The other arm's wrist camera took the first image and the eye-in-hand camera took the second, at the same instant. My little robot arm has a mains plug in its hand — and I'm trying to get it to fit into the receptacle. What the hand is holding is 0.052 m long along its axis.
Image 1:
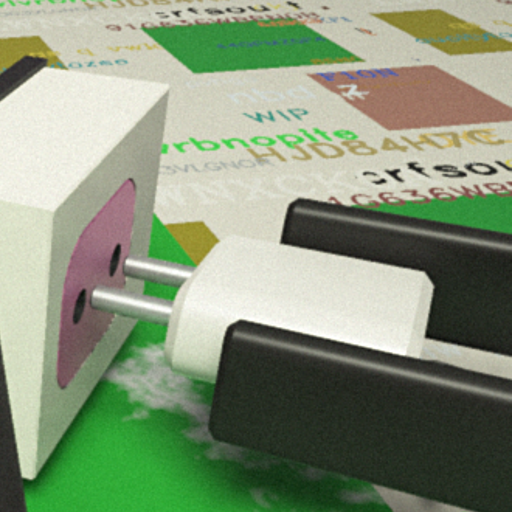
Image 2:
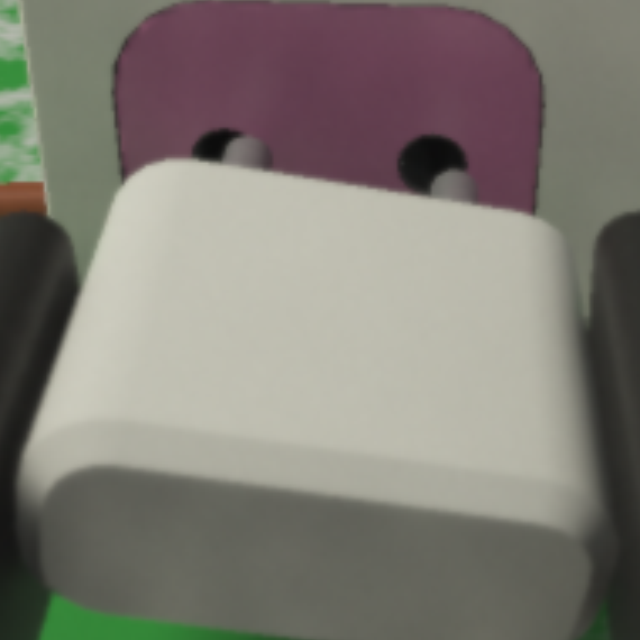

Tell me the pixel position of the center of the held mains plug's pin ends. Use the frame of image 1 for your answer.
(109, 279)
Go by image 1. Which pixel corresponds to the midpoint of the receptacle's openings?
(98, 282)
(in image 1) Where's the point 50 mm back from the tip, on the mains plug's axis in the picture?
(407, 346)
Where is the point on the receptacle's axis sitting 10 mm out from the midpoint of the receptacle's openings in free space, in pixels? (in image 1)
(152, 294)
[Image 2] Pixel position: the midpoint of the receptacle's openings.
(329, 162)
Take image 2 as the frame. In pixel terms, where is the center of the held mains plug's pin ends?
(352, 172)
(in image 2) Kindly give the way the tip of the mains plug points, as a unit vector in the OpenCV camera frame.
[0.00, -0.58, 0.81]
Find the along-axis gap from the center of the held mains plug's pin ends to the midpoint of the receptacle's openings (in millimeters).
1.4 mm
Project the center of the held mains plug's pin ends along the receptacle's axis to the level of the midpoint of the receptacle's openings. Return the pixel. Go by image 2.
(353, 164)
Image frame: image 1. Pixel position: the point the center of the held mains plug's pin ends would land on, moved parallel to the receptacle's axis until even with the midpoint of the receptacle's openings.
(102, 277)
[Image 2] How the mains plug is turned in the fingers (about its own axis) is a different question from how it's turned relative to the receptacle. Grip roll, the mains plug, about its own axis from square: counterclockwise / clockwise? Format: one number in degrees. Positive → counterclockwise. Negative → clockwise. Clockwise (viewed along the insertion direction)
-10
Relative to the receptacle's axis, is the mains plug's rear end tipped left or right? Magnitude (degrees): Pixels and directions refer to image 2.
0 degrees
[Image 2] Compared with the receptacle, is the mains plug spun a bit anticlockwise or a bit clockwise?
clockwise
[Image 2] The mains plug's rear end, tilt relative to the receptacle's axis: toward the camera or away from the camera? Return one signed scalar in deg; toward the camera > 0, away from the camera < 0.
0
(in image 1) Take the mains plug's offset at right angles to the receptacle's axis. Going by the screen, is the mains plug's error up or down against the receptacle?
The error is up on the screen.
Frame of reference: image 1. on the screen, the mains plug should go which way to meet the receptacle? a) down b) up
a
